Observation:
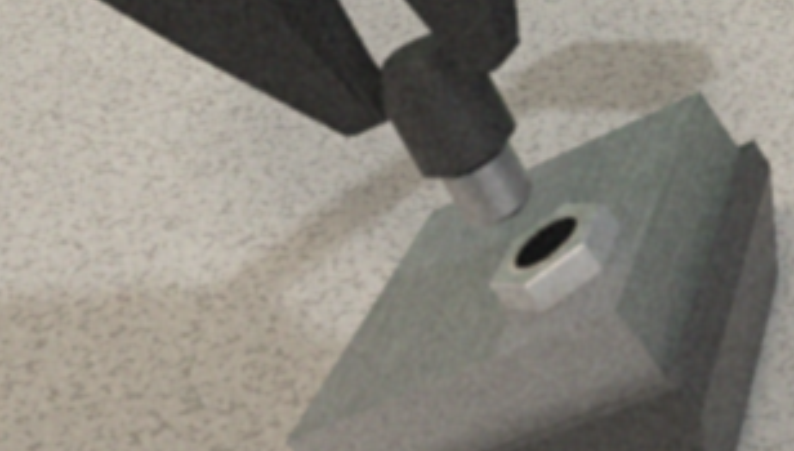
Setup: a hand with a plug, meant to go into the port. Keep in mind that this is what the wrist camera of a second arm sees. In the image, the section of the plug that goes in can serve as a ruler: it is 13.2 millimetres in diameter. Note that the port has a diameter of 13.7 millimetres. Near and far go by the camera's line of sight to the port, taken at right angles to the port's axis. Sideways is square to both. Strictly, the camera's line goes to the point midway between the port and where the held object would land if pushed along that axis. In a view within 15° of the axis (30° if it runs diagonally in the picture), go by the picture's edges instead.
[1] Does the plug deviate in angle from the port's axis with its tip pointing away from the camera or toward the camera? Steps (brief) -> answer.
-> Tip at [504, 210]
30 mm back along its center line: [426, 71]
If it were straight, that would be at [404, 80]
The difference has a component of 3.4 px toward the camera
At about 1.4 px/mm, that's 3.4 / 1.4 = 2.4 mm
Its rear end leans asin(2.4 / 30) = 5° that way, so its tip points away from the camera
So: away
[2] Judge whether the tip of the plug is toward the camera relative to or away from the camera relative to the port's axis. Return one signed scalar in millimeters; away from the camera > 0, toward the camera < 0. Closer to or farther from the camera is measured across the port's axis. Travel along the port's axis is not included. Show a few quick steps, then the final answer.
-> Tip at [504, 210], port at [545, 242]
Gap along the axis ≈ 10.7 mm
Pushed straight in, it lands at [537, 253]
Its miss has a component of 3.8 px toward the camera
Scale that way ≈ 2.08 px/mm
Offset = 3.8 / 2.08 = 1.8 mm
So: -1.8
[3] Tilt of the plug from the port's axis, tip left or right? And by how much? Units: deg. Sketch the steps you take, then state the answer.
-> Tip at [504, 210]
30 mm back along its center line: [426, 71]
If it were straight, that would be at [404, 80]
The difference has a component of 22.3 px right
At about 6.14 px/mm, that's 22.3 / 6.14 = 3.6 mm
Its rear end leans asin(3.6 / 30) = 7° that way, so its tip points left
So: left, 7°
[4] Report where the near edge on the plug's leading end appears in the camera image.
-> [510, 219]
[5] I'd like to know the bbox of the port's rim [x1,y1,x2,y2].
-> [513, 216, 577, 269]
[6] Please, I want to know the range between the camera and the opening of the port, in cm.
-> 26.7 cm
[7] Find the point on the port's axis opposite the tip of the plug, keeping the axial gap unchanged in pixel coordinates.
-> [512, 198]
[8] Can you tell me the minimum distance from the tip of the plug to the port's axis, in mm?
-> 3.0 mm
